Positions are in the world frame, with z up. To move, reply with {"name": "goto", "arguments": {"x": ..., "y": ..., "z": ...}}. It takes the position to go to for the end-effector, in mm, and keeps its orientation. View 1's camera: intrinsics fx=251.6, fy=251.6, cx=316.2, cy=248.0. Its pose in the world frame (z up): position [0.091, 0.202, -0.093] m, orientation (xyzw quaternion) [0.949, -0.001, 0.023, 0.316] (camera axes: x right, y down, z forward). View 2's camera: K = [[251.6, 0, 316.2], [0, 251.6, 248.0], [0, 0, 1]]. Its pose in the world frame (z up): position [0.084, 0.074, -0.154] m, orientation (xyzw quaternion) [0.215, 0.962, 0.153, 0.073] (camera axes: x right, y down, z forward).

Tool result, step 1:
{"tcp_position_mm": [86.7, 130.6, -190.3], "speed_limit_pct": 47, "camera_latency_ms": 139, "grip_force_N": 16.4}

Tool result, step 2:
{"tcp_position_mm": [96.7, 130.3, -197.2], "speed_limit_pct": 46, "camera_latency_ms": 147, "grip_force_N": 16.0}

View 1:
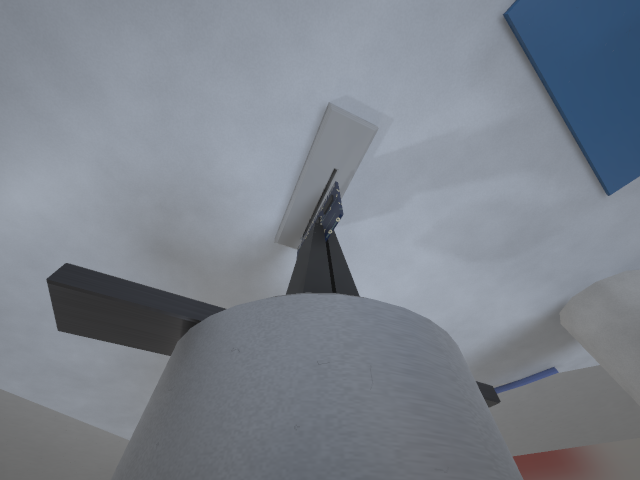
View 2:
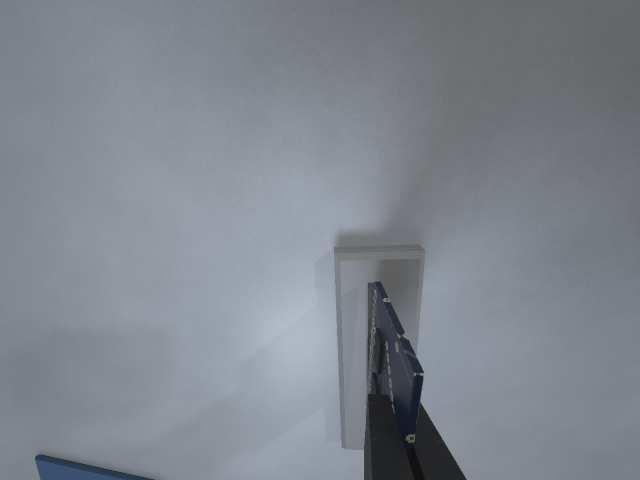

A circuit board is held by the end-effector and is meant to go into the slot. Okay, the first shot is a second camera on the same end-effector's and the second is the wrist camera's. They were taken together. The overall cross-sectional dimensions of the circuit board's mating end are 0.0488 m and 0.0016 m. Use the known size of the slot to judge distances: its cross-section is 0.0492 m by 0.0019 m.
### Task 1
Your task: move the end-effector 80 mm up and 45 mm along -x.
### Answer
{"name": "goto", "arguments": {"x": 51.7, "y": 130.3, "z": -117.2}}

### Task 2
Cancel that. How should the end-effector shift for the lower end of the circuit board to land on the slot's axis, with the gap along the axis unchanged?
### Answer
{"name": "goto", "arguments": {"x": 97.7, "y": 133.6, "z": -197.2}}

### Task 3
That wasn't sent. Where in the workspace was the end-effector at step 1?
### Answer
[86.7, 130.6, -190.3]
